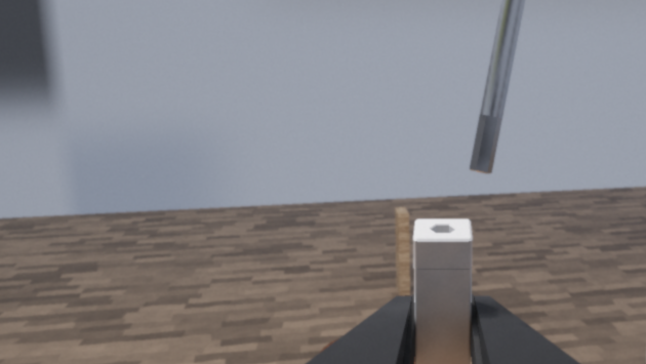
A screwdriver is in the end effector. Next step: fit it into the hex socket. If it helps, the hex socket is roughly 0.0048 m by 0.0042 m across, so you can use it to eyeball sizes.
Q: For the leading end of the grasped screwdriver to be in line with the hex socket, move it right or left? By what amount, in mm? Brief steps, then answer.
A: Tip at [480, 172], hex socket at [442, 228]
Gap along the axis ≈ 12.3 mm
Pushed straight in, it lands at [479, 236]
Its miss has a component of 36.2 px right
Scale that way ≈ 5.39 px/mm
Offset = 36.2 / 5.39 = 6.7 mm
Answer: Left, 6.7 mm
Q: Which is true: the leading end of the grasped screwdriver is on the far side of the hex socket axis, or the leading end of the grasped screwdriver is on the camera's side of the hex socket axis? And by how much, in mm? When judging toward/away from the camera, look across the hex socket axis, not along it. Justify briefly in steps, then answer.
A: Tip at [480, 172], hex socket at [442, 228]
Gap along the axis ≈ 12.3 mm
Pushed straight in, it lands at [479, 236]
Its miss has a component of 7.6 px towards the camera
Scale that way ≈ 2.14 px/mm
Offset = 7.6 / 2.14 = 3.6 mm
Answer: Camera's side, 3.6 mm
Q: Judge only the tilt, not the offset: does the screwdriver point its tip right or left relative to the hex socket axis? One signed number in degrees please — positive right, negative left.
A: -10
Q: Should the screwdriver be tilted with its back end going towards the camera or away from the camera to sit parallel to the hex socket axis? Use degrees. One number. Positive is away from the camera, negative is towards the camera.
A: -15
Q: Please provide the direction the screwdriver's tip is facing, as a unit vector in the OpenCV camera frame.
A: [-0.19, 0.98, 0.05]
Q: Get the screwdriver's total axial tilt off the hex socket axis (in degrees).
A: 18°
